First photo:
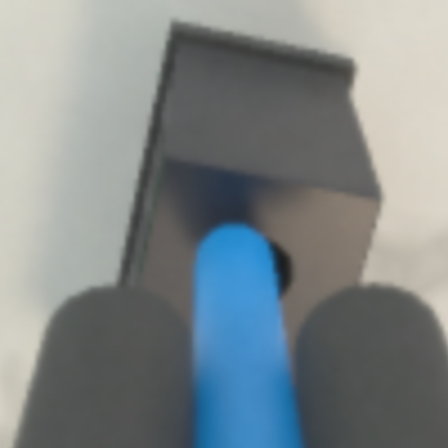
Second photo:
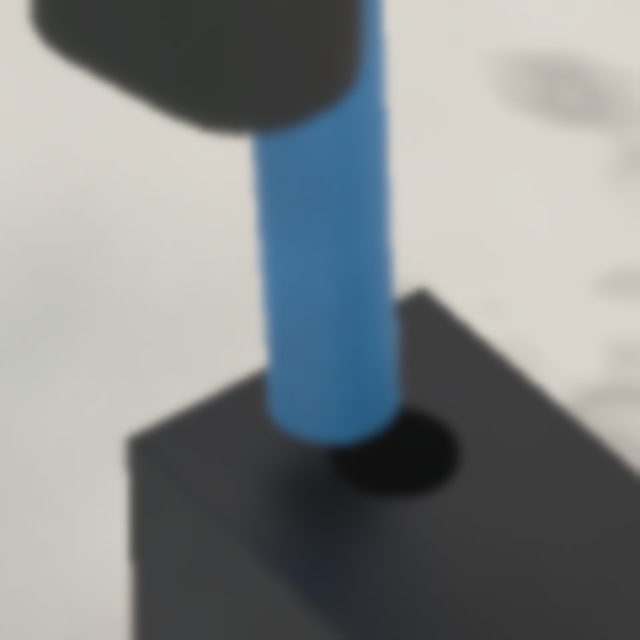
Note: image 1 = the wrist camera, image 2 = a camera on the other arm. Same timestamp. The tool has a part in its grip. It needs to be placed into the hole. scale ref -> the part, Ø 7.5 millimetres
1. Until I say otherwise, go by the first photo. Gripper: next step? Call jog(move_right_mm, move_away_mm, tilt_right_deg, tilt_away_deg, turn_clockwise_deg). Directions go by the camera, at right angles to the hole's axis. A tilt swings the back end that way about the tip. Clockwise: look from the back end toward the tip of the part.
jog(2.1, 2.9, -1, 6, 0)
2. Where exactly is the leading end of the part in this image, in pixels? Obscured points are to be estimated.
[233, 259]
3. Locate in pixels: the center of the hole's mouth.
[255, 272]
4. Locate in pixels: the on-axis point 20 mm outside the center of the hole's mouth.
[260, 364]
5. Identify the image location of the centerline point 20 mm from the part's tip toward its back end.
[239, 332]
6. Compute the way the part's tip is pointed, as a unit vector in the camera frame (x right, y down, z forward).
[-0.02, -0.31, 0.95]
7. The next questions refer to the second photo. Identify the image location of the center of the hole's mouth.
[394, 452]
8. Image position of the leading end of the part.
[334, 408]
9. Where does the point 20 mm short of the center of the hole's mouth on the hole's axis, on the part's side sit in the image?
[409, 189]
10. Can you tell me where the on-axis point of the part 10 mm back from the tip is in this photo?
[326, 270]
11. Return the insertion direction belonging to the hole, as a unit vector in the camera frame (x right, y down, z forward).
[-0.05, 0.67, 0.74]
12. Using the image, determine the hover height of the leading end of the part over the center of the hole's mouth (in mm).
3 mm
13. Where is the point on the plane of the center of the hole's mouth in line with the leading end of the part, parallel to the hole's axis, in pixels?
[333, 449]
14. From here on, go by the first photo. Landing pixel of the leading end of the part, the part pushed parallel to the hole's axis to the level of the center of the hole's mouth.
[233, 246]
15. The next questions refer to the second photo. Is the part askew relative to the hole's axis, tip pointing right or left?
Right
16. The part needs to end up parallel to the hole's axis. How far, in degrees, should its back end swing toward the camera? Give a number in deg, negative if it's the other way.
4
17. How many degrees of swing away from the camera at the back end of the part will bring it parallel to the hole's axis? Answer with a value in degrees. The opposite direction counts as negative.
-4
